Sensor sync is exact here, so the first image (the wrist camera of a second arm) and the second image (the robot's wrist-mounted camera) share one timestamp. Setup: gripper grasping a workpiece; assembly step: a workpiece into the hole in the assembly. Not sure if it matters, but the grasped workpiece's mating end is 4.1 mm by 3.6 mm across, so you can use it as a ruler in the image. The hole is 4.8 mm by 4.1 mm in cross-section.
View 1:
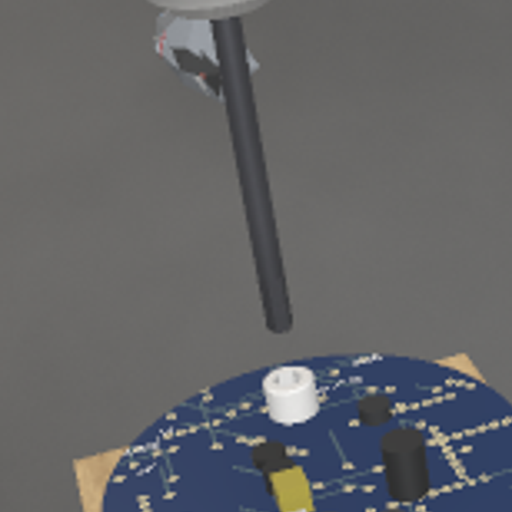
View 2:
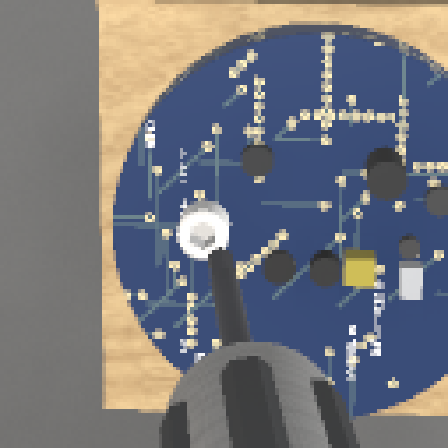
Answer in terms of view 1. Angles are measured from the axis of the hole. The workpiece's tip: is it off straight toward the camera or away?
Away, by 7°.
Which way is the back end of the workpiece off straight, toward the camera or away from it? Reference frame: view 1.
Toward the camera, by 7°.
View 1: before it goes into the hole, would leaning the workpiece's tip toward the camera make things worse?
no
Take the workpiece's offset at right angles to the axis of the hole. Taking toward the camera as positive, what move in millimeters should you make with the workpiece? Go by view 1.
-3.3 mm
